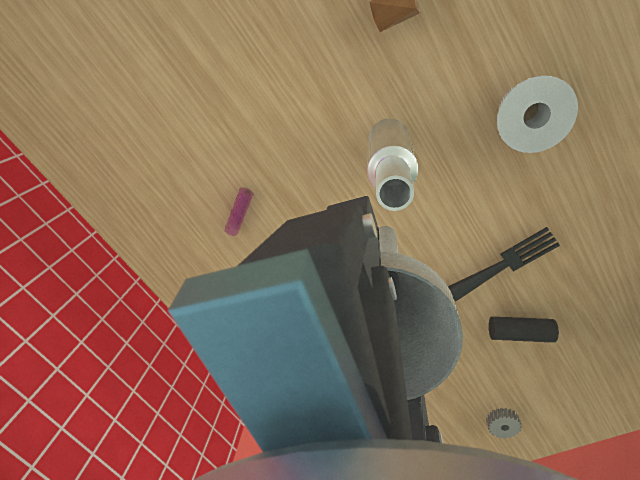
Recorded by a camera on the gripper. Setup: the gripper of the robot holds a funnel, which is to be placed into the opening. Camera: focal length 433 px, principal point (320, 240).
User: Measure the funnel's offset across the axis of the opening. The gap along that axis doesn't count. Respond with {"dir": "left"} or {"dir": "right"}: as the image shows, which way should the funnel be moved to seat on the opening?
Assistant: {"dir": "right"}
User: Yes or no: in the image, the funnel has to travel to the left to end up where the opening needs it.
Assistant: No
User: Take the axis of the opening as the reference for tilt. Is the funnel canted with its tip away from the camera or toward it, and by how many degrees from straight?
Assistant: Tip away from the camera, 7°
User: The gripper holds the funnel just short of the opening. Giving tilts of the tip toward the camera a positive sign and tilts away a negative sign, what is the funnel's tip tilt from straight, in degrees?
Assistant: -7°
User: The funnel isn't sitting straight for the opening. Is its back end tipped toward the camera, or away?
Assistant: Toward
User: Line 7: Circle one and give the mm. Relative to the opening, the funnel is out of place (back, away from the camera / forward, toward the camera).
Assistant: Back, away from the camera, 5 mm
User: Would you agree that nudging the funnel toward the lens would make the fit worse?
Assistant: No
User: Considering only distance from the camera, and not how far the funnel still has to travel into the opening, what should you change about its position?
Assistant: Move it closer to the camera
